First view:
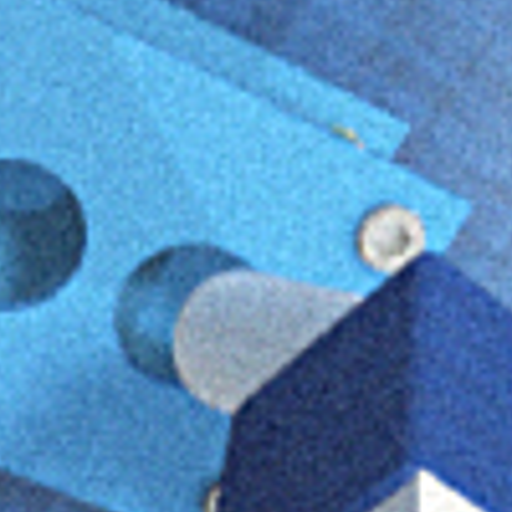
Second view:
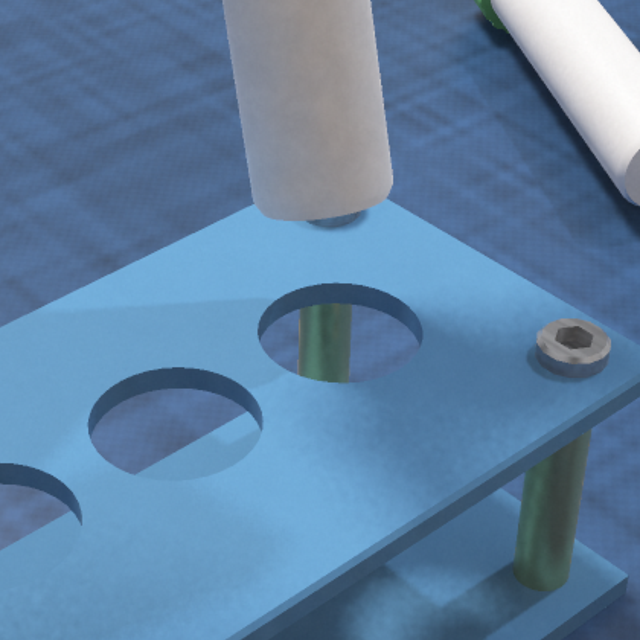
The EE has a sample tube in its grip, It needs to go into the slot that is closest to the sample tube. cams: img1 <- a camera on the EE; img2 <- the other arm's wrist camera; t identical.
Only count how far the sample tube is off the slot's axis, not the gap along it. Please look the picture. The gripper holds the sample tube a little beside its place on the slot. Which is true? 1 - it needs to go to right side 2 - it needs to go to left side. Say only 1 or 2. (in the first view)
2

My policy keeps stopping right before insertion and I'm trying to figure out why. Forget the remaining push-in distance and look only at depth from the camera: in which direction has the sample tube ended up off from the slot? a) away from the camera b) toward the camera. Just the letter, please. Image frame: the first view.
b

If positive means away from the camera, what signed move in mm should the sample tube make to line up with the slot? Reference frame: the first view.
+2 mm

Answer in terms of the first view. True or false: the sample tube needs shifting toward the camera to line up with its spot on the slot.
False

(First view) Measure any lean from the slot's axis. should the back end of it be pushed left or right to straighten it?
left

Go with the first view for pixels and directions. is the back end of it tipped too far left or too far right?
right

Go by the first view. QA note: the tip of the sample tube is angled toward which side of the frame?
Left

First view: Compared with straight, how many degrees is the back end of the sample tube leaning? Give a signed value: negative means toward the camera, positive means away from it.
-11.3°
